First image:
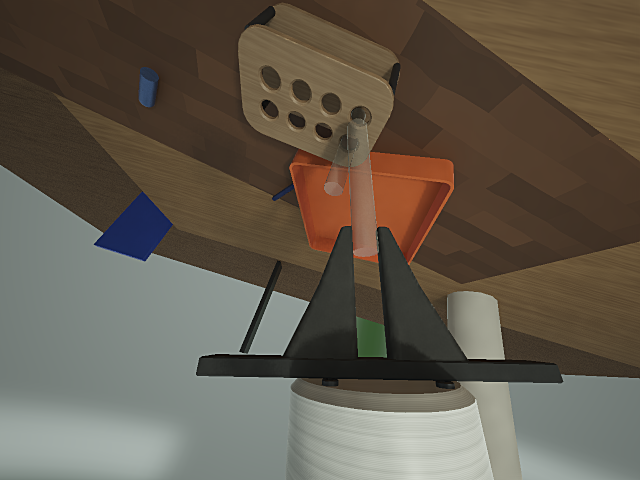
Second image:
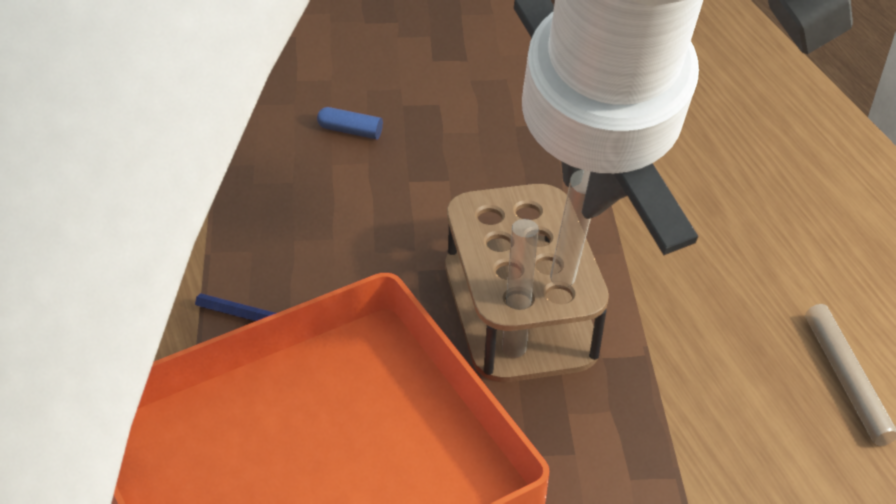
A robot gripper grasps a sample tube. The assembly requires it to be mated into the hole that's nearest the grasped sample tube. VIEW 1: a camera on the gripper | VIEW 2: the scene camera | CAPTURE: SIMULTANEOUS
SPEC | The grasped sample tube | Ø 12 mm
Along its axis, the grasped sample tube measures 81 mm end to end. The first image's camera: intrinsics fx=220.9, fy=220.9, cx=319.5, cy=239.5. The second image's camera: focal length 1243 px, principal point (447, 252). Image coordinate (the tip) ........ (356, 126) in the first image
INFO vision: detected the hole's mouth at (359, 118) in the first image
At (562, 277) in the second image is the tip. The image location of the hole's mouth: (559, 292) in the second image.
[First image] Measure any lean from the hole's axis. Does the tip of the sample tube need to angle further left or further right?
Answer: Further right

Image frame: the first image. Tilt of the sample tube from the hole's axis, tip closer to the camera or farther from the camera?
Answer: Closer

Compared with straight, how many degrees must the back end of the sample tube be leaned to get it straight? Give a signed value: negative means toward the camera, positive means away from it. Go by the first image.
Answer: -4.1°

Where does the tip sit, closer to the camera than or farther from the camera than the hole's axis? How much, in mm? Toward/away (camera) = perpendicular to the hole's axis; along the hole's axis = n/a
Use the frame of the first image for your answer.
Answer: Closer, 0.6 mm
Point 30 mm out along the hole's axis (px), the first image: (349, 147)
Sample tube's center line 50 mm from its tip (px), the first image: (361, 195)
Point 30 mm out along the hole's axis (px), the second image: (565, 246)
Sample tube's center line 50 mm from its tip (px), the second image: (575, 221)
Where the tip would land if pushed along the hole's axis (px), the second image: (560, 292)
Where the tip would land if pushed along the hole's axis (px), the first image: (359, 117)

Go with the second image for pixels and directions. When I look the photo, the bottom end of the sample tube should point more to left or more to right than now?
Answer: right

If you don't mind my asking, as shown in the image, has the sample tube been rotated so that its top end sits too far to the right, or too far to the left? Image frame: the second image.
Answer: Its top end sits 3.0° too far to the right.
